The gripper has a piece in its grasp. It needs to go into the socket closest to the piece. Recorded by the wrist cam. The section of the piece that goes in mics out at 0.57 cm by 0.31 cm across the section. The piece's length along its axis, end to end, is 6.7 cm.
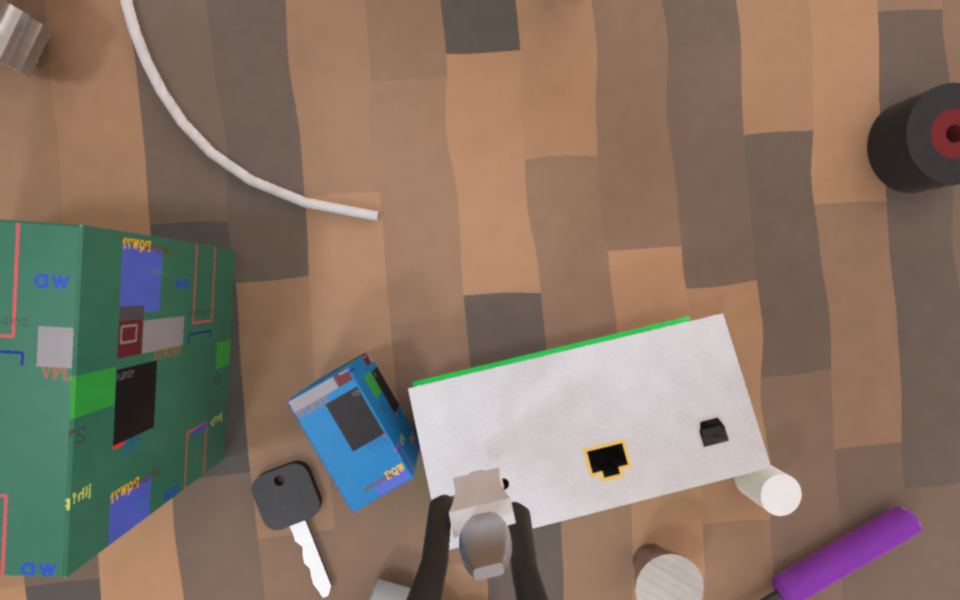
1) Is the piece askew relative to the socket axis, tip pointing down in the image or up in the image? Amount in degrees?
0°

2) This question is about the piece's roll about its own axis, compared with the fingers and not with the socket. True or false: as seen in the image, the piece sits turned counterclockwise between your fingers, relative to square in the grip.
True

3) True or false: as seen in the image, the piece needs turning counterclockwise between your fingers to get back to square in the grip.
False

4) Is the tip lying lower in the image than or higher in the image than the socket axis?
Higher

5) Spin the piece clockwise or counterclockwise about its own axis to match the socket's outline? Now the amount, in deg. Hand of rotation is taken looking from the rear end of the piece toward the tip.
Counterclockwise, 1°

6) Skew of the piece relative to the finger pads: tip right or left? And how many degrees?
Right, 1°

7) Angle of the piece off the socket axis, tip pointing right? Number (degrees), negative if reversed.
-1

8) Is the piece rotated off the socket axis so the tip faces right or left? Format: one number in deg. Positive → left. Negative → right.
+1

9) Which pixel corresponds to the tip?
x=477, y=476

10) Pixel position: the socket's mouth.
x=499, y=484

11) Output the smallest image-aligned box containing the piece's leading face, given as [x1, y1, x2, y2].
[467, 469, 486, 482]

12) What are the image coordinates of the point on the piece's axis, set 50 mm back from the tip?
x=484, y=533

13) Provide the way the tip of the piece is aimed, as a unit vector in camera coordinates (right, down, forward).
[-0.03, 0.15, 0.99]

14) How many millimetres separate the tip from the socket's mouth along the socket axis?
Unclear when looking along the axis: probably 0 to 18 mm. A look from the side would help.

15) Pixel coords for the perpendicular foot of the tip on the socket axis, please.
x=502, y=495

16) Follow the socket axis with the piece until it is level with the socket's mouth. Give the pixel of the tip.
x=476, y=466
